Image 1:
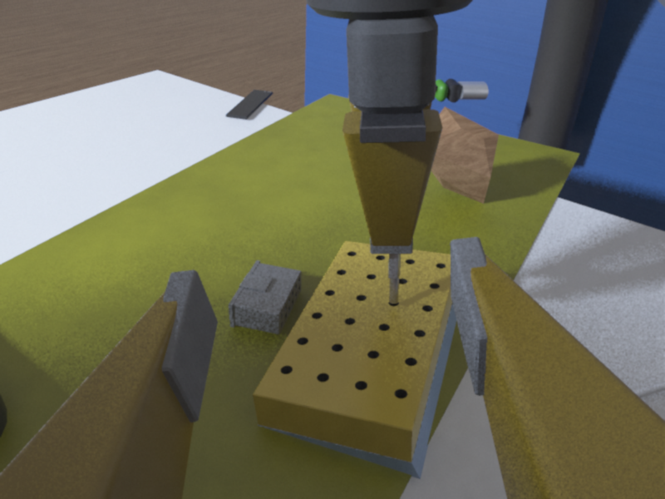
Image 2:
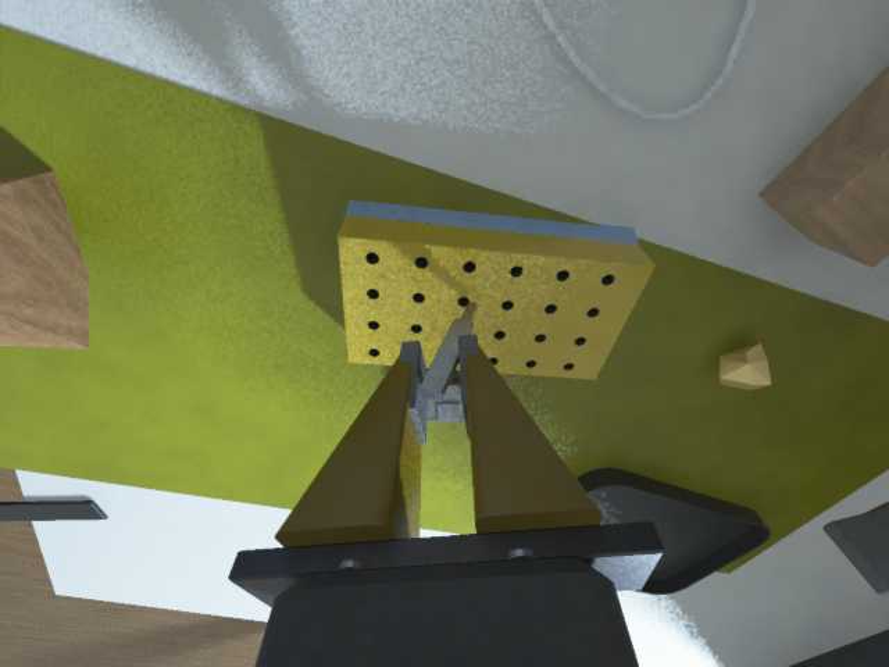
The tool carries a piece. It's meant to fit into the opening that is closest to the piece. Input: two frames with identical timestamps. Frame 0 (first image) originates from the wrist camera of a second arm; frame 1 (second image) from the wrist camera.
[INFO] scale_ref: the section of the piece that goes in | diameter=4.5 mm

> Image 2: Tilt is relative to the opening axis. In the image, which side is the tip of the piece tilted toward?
Right

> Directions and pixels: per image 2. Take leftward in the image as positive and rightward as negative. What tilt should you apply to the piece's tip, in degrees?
19°
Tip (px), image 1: (393, 302)
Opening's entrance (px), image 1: (393, 303)
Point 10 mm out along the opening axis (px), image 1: (393, 286)
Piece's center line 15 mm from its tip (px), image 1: (394, 272)
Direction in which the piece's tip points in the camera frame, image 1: [0.00, 0.97, 0.22]
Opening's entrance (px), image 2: (463, 301)
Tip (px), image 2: (472, 305)
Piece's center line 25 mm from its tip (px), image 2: (454, 344)
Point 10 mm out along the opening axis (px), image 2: (464, 316)
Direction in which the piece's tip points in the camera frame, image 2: [0.32, -0.63, 0.71]
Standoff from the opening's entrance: 3.4 mm
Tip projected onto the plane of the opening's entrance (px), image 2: (472, 300)
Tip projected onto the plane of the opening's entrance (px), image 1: (393, 307)
